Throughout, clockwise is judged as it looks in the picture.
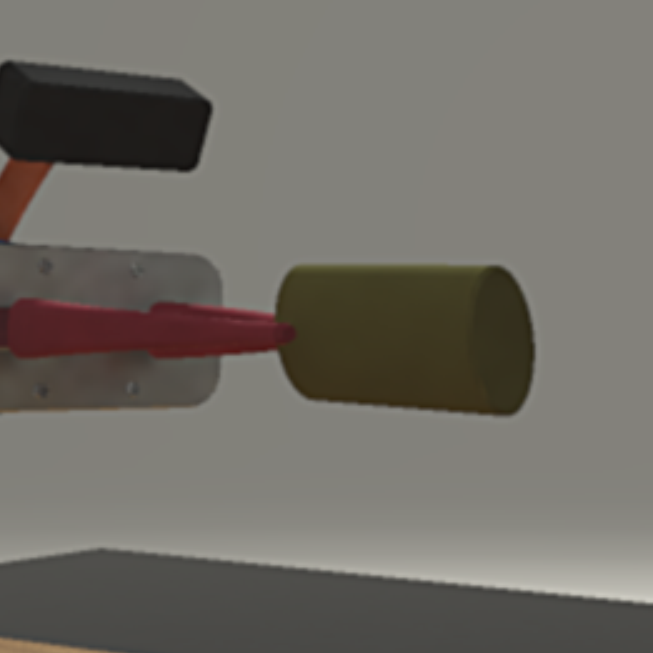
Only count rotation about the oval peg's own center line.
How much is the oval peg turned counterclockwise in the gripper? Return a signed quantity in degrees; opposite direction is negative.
+13
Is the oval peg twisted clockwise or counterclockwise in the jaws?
counterclockwise
